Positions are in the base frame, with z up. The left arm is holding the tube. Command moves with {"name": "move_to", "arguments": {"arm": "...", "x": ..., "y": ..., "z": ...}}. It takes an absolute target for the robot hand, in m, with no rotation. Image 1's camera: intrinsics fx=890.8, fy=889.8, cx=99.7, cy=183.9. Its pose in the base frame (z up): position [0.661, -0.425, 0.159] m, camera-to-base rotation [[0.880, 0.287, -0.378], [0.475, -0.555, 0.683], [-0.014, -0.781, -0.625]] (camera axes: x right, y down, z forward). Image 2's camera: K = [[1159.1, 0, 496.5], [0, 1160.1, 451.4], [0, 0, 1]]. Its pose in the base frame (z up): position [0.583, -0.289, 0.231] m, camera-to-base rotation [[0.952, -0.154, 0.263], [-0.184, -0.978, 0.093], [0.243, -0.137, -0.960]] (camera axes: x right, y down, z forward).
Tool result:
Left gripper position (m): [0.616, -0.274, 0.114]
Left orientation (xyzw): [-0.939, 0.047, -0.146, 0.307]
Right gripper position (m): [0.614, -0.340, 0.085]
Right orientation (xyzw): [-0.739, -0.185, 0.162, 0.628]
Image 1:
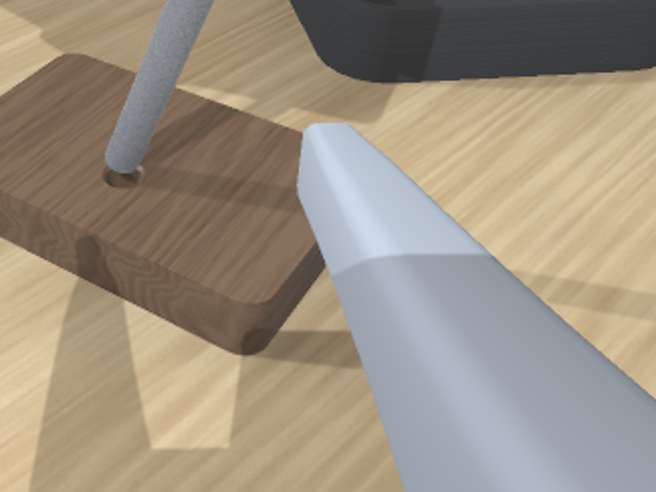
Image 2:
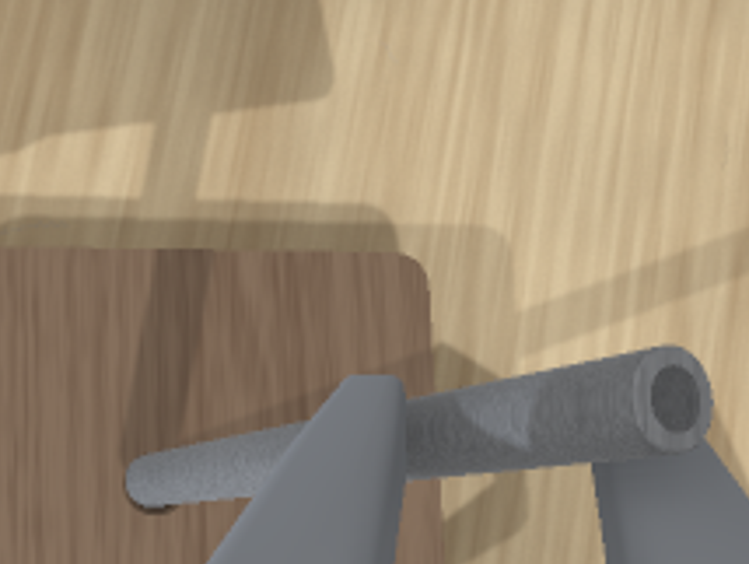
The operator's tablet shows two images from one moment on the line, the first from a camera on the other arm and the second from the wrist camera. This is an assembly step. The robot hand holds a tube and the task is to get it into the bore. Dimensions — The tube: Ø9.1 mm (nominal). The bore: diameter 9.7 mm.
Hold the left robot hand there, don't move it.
{"name": "move_to", "arguments": {"arm": "left", "x": 0.616, "y": -0.274, "z": 0.114}}
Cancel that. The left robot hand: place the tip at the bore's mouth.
{"name": "move_to", "arguments": {"arm": "left", "x": 0.617, "y": -0.274, "z": 0.109}}
